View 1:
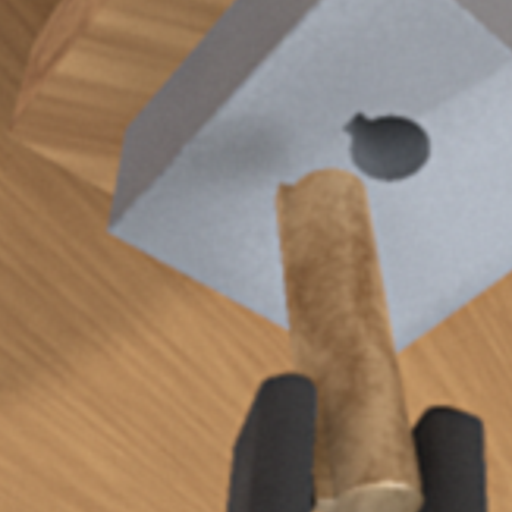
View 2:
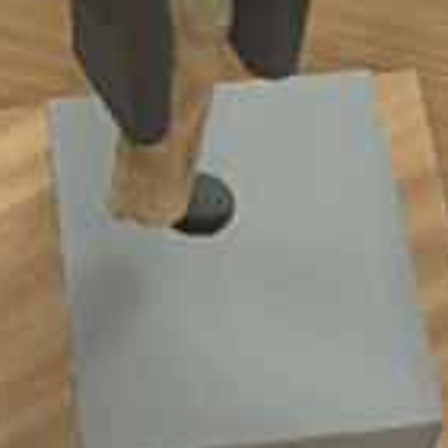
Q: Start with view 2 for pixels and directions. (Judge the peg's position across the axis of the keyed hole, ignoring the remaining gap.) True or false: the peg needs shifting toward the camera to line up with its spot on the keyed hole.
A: False
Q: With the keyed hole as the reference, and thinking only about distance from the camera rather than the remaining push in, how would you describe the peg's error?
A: Closer to the camera than the target
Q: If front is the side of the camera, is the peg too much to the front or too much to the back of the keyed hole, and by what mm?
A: Too much to the front, 4.6 mm.
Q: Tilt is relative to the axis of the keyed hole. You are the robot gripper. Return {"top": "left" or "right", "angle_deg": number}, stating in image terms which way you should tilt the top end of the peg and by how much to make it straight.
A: {"top": "left", "angle_deg": 5.1}
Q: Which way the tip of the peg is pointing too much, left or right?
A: It points too much to the left.
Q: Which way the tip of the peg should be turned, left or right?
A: It should be turned to the right.
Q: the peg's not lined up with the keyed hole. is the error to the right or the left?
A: to the left
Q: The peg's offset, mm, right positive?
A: -5.5 mm
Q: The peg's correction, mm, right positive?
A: 5.5 mm
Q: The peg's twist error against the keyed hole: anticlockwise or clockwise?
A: The twist error is anticlockwise.
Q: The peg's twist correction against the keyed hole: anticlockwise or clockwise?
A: The twist correction is clockwise.
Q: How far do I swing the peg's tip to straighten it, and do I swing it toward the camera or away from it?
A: 3.6°, away from the camera
